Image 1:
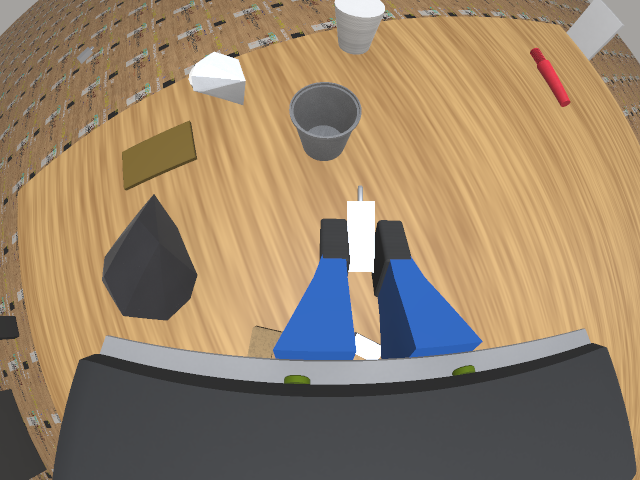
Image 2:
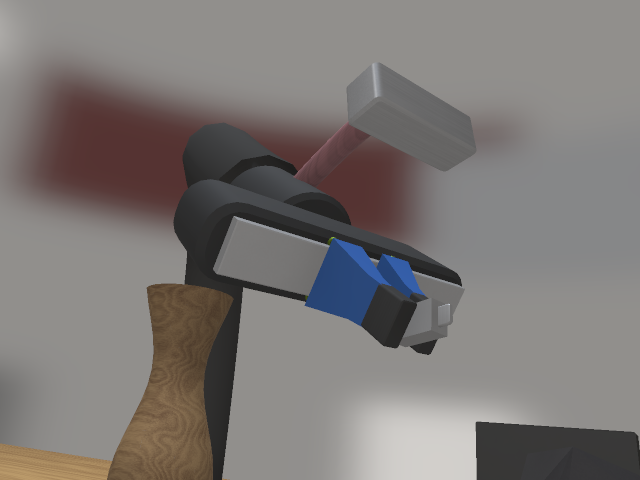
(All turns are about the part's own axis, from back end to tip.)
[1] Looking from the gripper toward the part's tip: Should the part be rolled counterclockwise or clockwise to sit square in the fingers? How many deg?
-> 7.1° clockwise
